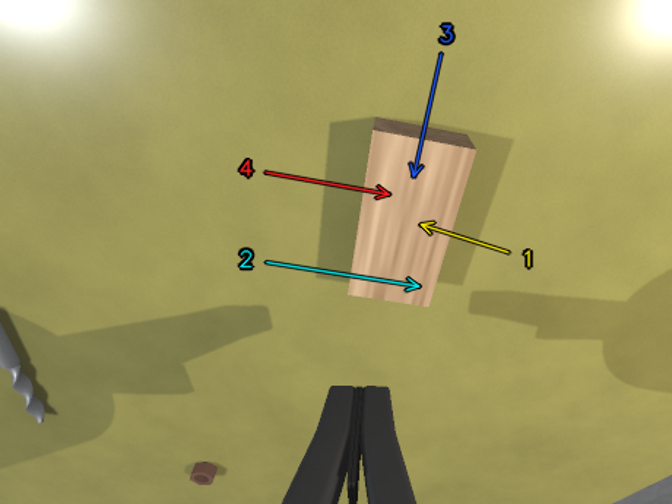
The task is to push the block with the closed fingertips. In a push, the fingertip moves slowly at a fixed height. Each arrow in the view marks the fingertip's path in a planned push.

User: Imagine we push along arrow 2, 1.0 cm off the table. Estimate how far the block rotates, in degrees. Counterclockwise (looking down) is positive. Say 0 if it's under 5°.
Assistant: 51
